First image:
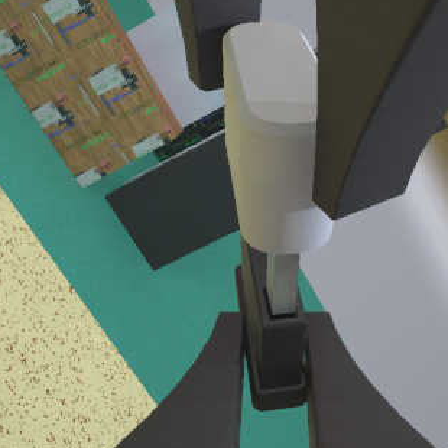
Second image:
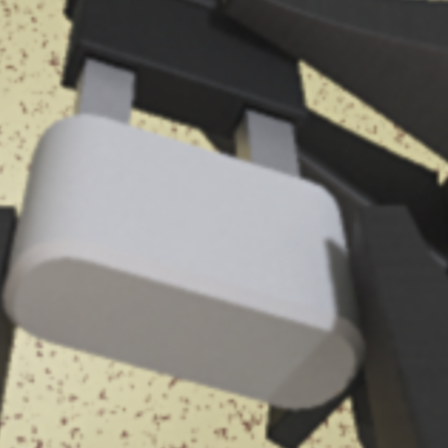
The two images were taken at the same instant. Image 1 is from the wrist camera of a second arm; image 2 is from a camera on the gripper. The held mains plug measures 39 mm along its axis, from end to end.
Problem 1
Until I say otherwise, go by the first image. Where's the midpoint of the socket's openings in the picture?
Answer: (270, 257)
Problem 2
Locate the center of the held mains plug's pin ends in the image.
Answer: (270, 256)
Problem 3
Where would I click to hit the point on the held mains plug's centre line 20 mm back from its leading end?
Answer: (273, 171)
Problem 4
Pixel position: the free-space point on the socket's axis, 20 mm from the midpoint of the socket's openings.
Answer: (273, 172)
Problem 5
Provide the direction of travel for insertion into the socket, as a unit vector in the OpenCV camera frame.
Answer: [-0.03, 0.79, 0.61]
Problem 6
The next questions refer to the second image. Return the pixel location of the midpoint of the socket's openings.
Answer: (185, 101)
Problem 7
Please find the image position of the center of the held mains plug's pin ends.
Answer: (185, 101)
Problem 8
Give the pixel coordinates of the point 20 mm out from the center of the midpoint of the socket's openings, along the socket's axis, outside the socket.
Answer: (185, 203)
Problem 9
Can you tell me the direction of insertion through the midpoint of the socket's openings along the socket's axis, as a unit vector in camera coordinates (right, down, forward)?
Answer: [0.02, -0.47, 0.88]
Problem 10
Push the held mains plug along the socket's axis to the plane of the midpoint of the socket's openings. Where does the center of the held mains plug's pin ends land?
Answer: (185, 101)
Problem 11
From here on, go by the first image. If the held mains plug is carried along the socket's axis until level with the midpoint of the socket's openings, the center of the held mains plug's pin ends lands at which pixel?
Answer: (270, 257)
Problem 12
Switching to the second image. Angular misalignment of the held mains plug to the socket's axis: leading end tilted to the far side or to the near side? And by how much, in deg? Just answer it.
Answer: 0°
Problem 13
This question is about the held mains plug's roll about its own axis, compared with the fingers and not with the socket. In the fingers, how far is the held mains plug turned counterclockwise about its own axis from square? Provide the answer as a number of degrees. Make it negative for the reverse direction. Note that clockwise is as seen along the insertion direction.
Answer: -21
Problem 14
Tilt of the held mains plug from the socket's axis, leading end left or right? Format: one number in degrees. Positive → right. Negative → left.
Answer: 0
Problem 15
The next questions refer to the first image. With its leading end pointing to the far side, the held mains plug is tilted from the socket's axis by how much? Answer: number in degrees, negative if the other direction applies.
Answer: 0
